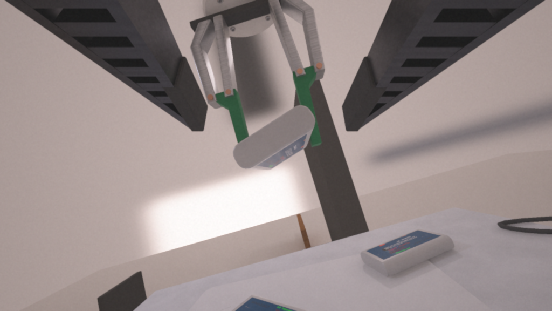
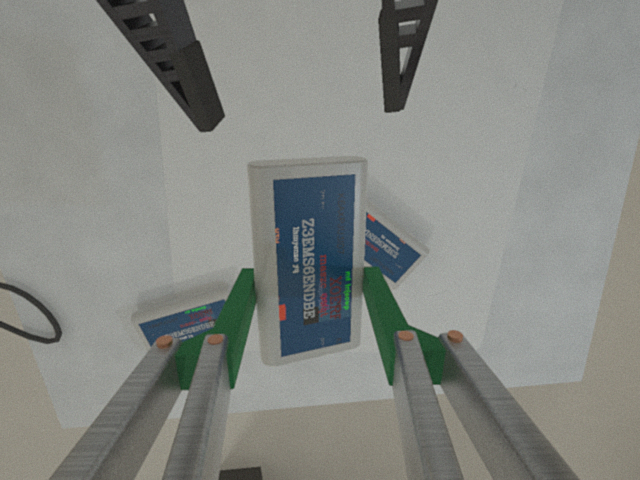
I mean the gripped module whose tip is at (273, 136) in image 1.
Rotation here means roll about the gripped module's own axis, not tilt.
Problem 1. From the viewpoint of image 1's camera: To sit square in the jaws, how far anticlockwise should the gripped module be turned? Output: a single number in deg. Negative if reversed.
-17.9
